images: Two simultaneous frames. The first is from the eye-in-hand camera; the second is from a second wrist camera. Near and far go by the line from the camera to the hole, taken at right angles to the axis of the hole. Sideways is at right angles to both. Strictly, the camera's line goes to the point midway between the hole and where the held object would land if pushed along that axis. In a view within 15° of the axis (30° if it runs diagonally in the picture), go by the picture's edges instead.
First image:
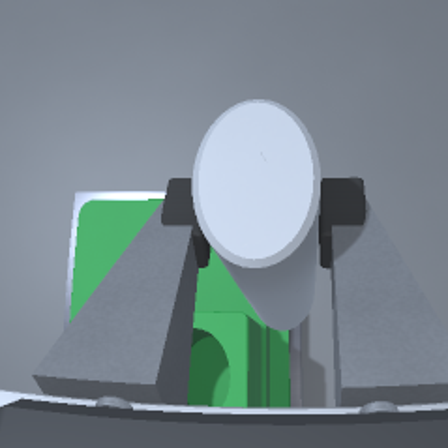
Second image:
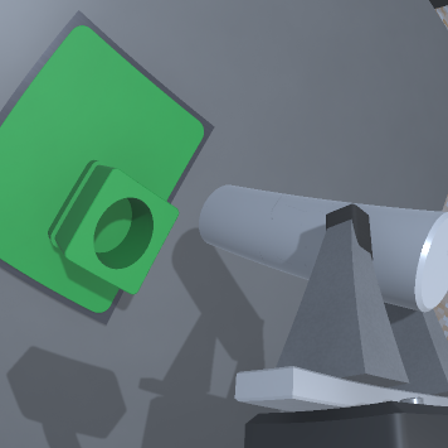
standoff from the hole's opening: 0.0102 m
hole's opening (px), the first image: (193, 375)
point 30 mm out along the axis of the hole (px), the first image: (169, 373)
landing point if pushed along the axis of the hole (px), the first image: (285, 291)
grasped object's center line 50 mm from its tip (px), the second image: (294, 234)
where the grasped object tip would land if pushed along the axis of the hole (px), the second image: (209, 211)
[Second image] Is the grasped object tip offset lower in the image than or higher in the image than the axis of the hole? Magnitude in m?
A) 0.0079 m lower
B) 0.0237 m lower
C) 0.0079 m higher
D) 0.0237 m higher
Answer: D
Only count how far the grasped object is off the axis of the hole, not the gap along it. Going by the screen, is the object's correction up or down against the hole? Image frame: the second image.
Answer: The correction is down on the screen.
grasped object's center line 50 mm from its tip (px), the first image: (274, 254)
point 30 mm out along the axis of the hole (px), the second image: (147, 248)
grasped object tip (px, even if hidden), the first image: (282, 286)
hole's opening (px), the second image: (124, 233)
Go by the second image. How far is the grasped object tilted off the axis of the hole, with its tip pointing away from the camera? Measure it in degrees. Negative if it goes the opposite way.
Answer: -3
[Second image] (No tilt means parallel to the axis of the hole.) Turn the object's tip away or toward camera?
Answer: away
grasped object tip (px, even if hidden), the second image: (220, 214)
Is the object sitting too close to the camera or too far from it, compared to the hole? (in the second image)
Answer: Too far
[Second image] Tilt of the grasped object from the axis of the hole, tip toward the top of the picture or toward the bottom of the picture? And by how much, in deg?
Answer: up, 1°
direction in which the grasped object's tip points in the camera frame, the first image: [-0.03, 0.39, 0.92]
